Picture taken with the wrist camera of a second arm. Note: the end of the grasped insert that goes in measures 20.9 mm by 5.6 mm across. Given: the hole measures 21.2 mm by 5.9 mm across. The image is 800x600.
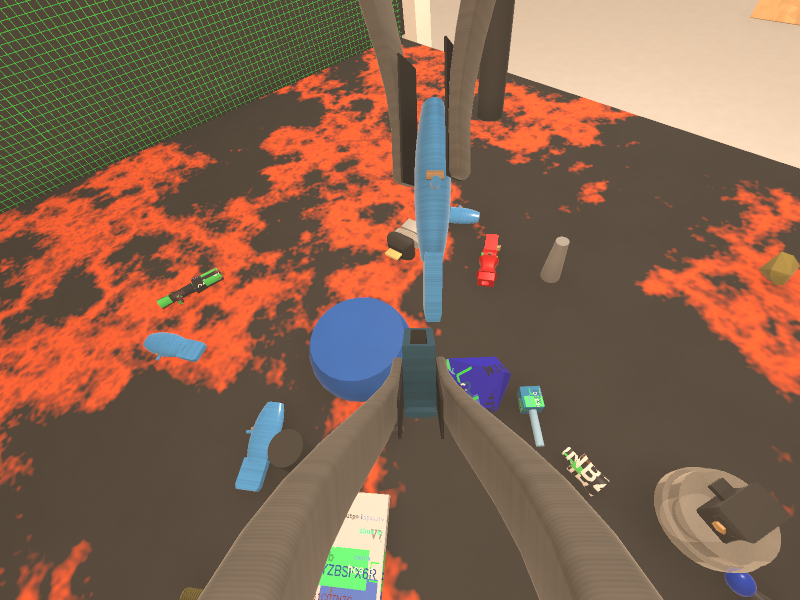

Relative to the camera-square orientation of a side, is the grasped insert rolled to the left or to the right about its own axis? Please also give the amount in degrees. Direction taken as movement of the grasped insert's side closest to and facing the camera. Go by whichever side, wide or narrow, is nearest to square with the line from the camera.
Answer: 4° right
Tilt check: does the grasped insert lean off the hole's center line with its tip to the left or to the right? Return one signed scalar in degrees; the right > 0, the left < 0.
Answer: -1
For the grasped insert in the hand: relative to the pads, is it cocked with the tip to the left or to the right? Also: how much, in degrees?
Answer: 1° left
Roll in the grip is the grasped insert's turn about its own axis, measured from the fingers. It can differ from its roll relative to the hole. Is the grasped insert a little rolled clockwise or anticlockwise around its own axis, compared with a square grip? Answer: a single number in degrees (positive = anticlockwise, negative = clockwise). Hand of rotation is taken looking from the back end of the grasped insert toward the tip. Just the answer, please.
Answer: +28
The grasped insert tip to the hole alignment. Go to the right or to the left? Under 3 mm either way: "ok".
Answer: left
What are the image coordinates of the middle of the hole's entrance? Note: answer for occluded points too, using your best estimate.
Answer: (418, 336)
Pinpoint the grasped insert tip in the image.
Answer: (431, 316)
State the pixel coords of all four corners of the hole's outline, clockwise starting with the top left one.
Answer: (410, 329), (425, 329), (427, 343), (409, 344)
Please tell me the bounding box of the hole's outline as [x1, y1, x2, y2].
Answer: [409, 329, 427, 344]
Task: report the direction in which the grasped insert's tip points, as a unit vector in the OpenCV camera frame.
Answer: [0.01, 0.99, 0.14]
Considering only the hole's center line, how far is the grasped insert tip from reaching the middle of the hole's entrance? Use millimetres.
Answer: 7.0 mm
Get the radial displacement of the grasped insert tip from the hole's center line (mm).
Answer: 5.0
